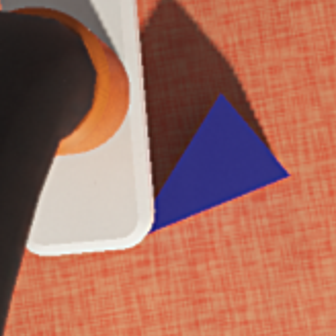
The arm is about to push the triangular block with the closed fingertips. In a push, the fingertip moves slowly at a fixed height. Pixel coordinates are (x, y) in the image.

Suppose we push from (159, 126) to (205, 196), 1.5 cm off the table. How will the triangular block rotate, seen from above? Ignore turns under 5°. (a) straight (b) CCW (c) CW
b
